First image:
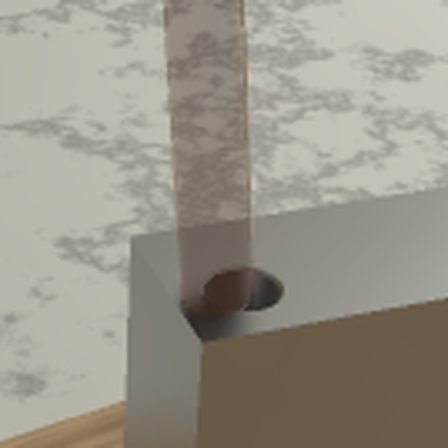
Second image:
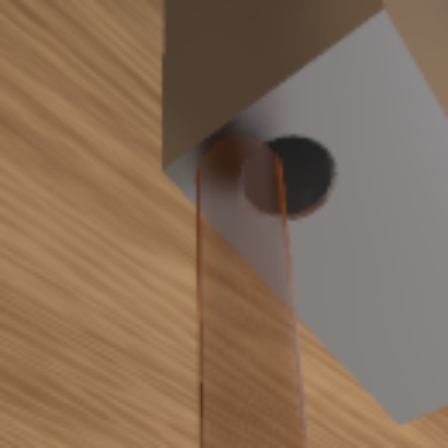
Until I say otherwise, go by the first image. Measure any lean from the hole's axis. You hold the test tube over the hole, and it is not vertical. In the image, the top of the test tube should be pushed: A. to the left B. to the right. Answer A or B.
B
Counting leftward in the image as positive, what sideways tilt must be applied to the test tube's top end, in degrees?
-6°
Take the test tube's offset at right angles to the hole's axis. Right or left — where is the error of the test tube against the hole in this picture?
Left
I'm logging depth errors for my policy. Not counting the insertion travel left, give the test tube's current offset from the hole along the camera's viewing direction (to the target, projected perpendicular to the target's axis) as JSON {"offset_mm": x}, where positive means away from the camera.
{"offset_mm": -6.4}
